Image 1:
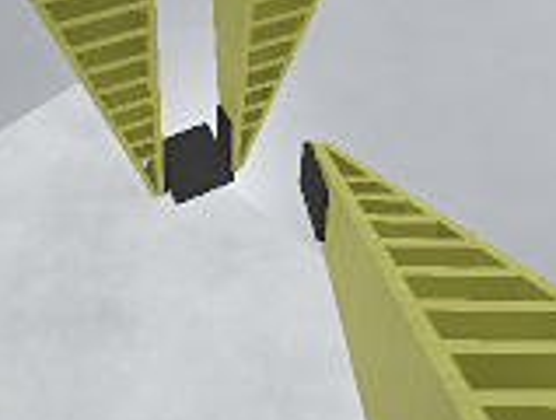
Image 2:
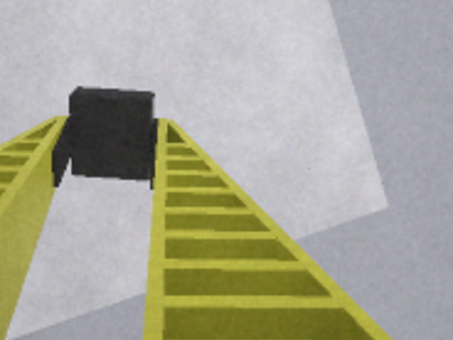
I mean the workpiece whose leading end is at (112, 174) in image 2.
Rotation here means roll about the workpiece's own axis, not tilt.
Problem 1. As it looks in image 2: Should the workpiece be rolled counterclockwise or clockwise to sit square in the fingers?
counterclockwise
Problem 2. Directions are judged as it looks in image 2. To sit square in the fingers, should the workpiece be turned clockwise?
no
